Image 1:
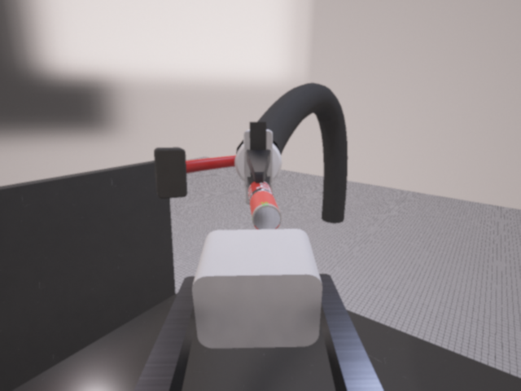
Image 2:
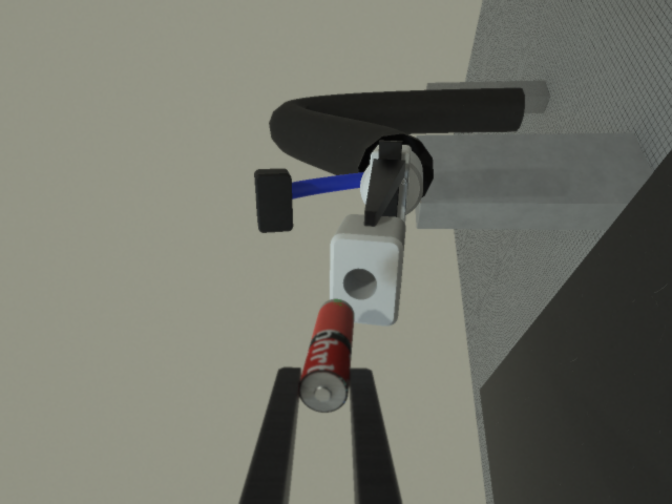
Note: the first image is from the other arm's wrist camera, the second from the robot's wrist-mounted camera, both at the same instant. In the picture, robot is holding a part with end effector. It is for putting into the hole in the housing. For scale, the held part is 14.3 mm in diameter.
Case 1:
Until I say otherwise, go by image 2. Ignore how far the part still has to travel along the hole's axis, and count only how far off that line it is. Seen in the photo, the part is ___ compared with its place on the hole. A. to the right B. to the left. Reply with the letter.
B
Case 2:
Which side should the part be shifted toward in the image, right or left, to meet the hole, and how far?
Right, 5 mm
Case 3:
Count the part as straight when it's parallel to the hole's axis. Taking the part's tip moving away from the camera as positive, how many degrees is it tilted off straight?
5.3°
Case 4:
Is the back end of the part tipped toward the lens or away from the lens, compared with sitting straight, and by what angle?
Toward the lens, 5.3°
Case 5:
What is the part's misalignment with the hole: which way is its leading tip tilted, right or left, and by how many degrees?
Left, 4.8 degrees
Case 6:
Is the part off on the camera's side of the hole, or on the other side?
the other side
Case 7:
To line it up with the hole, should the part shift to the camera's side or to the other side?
the camera's side
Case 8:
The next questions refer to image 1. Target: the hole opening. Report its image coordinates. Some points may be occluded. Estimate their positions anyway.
(259, 255)
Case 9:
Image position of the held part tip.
(266, 219)
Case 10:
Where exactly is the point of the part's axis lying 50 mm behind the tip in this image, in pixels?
(259, 191)
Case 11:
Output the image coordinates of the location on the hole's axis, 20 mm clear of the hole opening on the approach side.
(259, 232)
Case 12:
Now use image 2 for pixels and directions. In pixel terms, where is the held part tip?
(336, 315)
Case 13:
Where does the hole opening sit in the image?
(359, 284)
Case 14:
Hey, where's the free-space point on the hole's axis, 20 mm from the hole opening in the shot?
(353, 305)
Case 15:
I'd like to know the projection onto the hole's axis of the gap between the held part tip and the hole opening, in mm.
22 mm
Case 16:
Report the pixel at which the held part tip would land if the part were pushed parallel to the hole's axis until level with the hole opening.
(345, 291)
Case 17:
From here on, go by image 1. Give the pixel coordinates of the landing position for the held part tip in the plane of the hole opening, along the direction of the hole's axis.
(268, 242)
